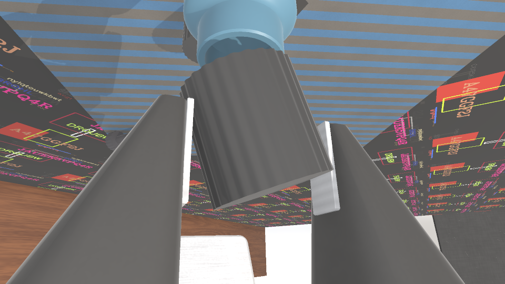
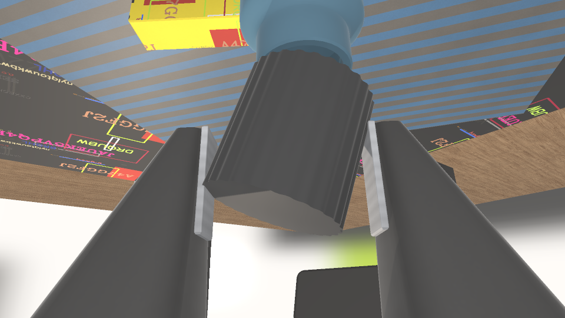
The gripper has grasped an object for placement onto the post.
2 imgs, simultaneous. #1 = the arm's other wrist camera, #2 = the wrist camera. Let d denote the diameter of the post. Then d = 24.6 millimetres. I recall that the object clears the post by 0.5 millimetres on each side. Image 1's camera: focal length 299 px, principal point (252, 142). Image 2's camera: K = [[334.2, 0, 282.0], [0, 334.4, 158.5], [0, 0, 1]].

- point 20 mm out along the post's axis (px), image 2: (307, 143)
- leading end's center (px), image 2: (310, 94)
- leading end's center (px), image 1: (236, 82)
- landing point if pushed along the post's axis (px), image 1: (236, 61)
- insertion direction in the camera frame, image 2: [-0.02, -0.93, 0.37]
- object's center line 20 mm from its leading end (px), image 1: (259, 150)

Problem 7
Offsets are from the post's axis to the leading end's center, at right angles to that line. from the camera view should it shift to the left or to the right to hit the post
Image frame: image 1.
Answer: to the right

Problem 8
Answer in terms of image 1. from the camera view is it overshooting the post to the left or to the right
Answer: to the left
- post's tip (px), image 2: (304, 72)
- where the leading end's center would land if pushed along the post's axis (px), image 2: (308, 71)
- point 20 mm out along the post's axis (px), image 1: (241, 126)
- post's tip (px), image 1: (240, 61)

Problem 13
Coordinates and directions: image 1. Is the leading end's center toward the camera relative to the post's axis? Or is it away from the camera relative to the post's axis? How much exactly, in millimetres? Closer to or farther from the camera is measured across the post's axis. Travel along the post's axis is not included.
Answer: 0.1 mm toward

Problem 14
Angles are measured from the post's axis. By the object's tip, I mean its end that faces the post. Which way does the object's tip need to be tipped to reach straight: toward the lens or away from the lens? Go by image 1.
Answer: Away from the lens, by 8°.

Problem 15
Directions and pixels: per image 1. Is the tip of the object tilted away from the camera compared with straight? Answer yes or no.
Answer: no
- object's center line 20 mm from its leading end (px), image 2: (286, 166)
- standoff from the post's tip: 7.0 mm

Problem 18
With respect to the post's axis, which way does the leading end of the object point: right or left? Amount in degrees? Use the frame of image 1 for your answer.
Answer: 17° left

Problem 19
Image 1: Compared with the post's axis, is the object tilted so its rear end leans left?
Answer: no
